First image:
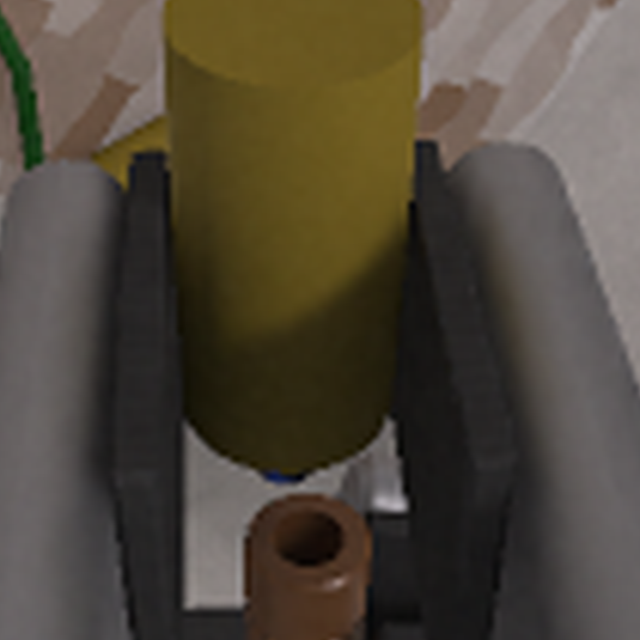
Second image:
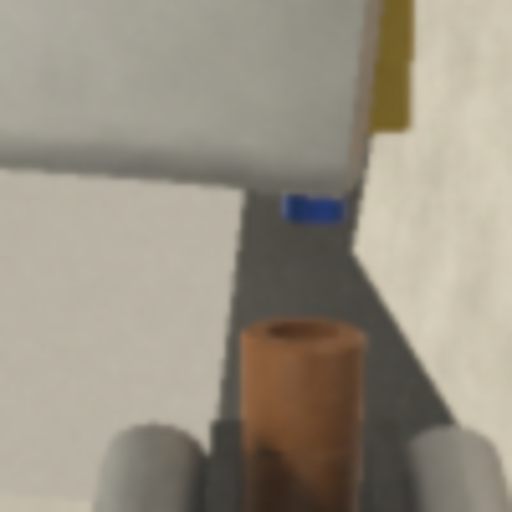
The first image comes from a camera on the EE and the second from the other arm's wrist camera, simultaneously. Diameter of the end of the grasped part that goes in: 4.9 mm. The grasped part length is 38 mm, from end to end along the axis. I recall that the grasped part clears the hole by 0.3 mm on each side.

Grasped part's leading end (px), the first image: (285, 460)
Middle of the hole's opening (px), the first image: (308, 538)
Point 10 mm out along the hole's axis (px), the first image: (311, 455)
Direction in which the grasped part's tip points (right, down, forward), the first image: [0.02, 0.80, 0.61]
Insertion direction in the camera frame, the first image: [0.02, 0.80, 0.61]
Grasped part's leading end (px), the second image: (313, 218)
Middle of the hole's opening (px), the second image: (302, 331)
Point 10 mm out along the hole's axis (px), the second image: (305, 205)
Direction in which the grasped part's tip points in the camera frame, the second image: [-0.01, 0.95, 0.33]
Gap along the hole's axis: 9 mm
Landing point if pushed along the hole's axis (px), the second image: (311, 325)
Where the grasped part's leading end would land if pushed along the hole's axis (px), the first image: (283, 531)
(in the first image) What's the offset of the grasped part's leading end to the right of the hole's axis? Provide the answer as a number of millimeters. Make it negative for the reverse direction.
-2
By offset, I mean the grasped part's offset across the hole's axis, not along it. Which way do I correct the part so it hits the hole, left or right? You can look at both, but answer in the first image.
right
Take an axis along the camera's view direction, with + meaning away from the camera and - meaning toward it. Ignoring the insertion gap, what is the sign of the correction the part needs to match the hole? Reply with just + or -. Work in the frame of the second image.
-
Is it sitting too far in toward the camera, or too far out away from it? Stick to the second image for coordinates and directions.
Too far out away from it
